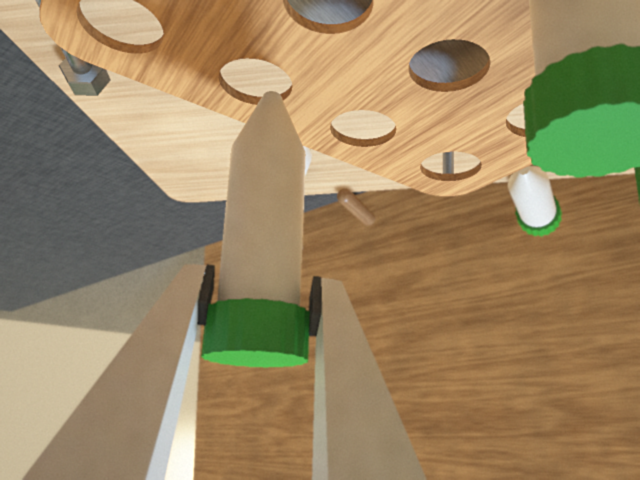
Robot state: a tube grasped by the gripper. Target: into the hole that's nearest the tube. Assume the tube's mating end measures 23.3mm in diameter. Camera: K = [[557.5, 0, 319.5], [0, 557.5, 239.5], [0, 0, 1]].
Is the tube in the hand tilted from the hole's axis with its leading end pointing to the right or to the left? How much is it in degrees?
2.9 degrees left
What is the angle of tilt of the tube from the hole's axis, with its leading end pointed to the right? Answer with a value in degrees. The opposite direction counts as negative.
-2.9
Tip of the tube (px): (272, 96)
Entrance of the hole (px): (255, 83)
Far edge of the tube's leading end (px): (271, 101)
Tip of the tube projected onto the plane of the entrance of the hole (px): (273, 87)
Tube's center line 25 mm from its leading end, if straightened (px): (263, 163)
